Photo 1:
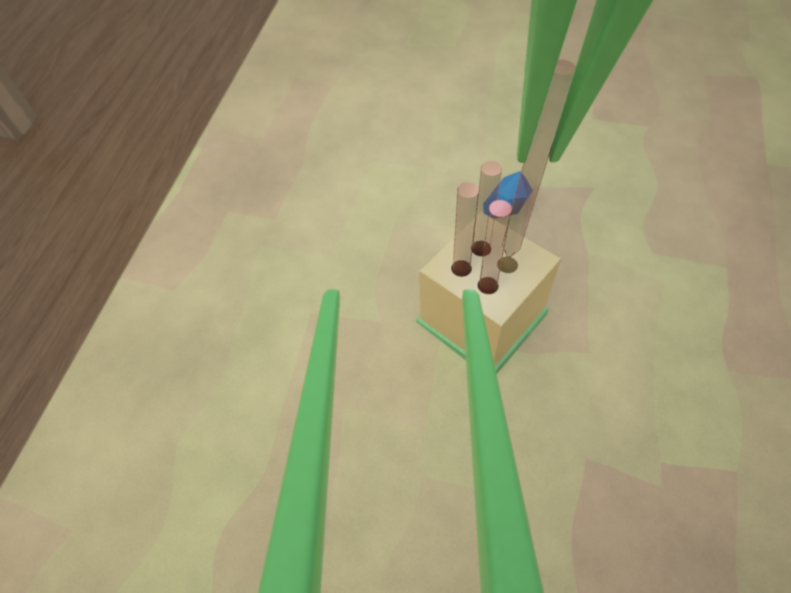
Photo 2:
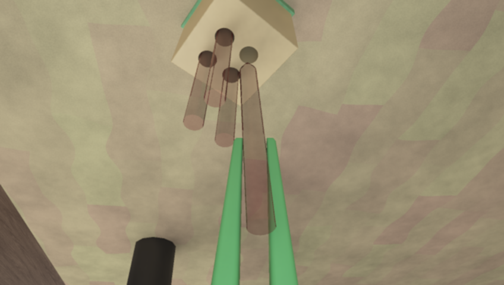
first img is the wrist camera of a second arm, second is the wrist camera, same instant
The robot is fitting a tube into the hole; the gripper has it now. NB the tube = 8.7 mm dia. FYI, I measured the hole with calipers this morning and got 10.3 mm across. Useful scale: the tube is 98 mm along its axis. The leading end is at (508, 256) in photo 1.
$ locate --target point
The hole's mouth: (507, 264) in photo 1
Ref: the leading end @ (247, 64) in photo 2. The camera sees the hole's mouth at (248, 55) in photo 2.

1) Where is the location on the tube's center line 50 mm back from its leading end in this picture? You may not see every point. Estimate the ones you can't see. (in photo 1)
(530, 177)

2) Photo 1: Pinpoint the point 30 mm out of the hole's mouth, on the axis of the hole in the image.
(515, 224)

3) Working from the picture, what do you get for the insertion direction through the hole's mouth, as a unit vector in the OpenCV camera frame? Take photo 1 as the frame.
[0.05, 0.54, 0.84]

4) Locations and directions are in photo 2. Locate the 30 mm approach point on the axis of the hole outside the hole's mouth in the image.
(247, 86)

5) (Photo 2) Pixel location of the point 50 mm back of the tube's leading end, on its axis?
(252, 123)

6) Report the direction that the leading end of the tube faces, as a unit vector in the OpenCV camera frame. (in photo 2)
[-0.05, -0.67, 0.74]

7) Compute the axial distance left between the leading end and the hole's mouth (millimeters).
8.1 mm

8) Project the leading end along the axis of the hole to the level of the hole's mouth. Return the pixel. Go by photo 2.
(247, 56)

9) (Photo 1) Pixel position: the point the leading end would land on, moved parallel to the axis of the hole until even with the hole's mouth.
(506, 266)

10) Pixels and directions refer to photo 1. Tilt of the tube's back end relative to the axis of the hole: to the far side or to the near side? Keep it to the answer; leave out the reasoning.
far side

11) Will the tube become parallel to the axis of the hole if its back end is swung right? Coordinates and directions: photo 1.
no

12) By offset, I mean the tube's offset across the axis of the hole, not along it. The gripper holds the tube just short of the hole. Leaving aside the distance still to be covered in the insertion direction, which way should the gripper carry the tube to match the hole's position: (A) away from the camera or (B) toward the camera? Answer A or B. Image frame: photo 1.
A

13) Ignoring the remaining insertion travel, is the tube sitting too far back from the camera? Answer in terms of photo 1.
No.
